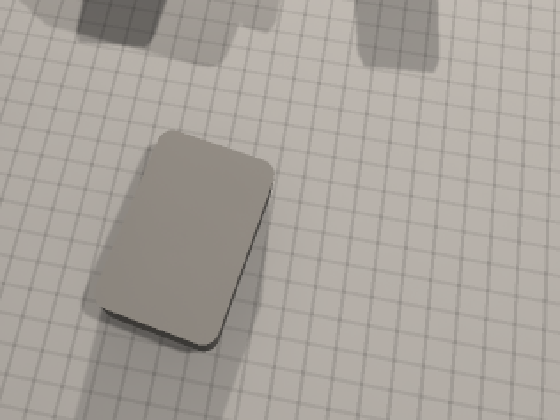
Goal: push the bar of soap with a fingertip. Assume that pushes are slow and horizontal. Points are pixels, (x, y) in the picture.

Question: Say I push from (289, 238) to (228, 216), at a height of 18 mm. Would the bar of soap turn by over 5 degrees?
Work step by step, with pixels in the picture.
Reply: In the picture, it goes mostly left.
The center of mass is at (188, 239).
The push's line passes above the center of mass.
Pushing left, above the center of mass, turns it counterclockwise.
Answer: Yes
